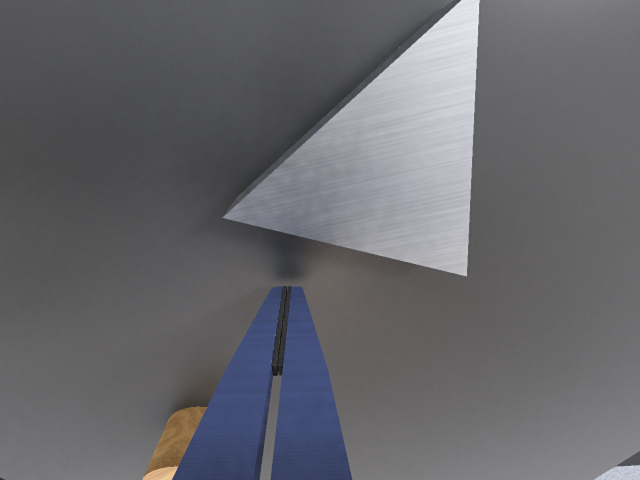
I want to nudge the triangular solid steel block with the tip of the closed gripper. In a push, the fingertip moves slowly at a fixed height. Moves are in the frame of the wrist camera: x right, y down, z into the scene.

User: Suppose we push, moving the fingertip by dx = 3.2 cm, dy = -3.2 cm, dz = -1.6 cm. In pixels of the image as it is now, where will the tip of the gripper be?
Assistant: (382, 200)

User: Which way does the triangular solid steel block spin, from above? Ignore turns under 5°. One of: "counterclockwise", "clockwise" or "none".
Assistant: counterclockwise
